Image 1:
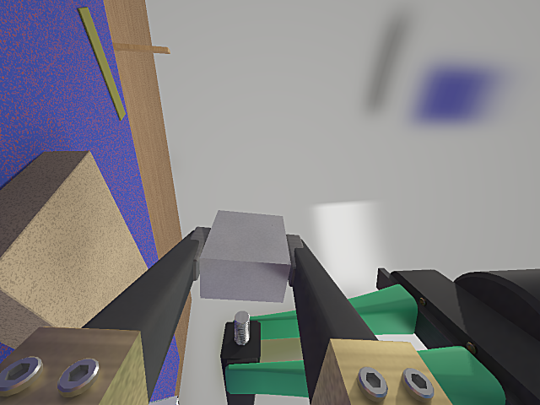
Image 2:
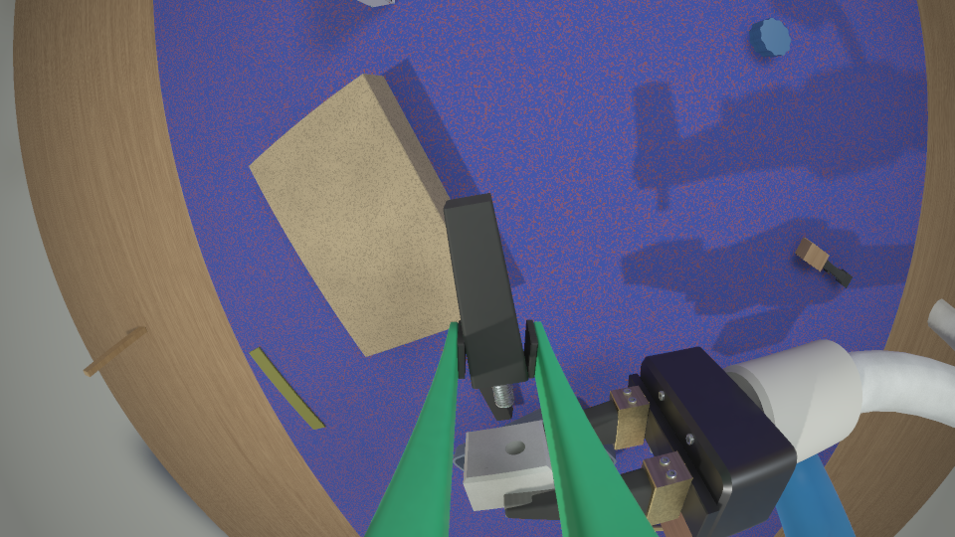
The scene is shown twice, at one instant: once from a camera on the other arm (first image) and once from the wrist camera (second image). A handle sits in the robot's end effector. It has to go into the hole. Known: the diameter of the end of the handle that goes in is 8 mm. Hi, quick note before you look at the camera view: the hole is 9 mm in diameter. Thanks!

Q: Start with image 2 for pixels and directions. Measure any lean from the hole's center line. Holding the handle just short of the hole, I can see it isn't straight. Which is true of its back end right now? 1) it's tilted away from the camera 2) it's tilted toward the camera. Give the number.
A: 2
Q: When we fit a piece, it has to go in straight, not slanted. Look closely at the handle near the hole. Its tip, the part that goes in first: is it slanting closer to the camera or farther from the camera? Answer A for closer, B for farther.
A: B
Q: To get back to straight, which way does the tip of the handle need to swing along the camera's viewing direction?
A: Toward the camera
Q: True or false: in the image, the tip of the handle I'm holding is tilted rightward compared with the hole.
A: False
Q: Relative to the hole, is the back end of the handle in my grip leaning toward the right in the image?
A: Yes
